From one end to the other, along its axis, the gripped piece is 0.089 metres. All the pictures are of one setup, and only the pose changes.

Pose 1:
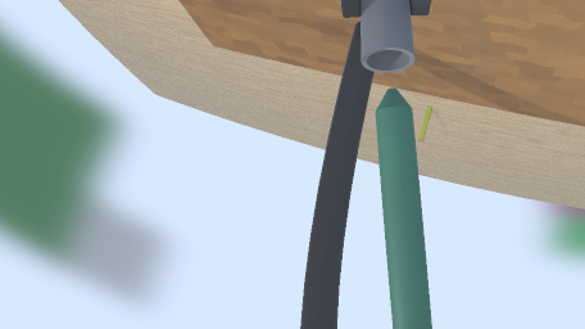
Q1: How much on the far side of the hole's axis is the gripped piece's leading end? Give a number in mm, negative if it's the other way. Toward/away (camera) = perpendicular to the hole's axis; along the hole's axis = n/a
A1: +1.4
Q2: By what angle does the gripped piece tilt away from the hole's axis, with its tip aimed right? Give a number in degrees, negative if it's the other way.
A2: -1.4
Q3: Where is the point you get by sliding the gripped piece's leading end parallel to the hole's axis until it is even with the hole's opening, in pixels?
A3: [390, 62]

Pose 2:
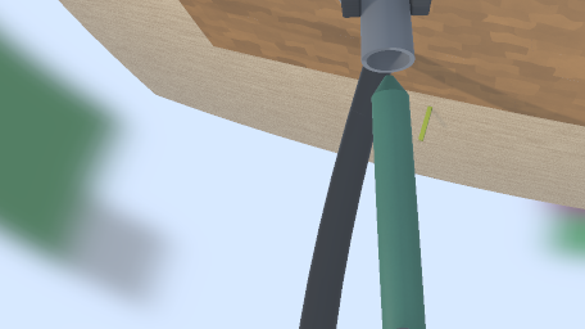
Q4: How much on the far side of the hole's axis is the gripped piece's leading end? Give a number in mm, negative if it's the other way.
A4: 0.0
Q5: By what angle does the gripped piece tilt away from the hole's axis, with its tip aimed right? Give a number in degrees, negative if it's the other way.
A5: 0.0
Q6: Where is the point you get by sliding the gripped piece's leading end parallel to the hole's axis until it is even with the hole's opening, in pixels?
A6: [388, 60]

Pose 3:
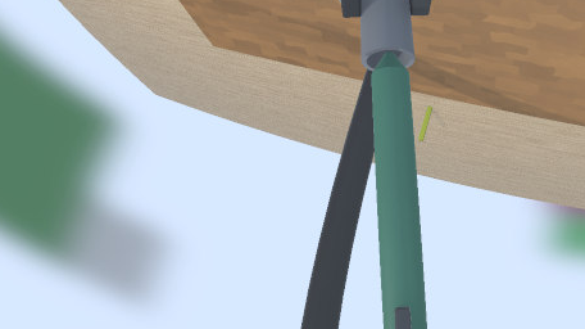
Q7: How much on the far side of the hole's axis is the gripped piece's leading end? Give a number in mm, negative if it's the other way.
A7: -5.3
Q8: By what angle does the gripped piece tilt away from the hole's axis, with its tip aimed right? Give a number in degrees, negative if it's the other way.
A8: +0.1
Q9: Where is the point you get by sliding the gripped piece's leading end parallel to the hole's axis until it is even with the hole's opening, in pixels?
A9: [389, 53]
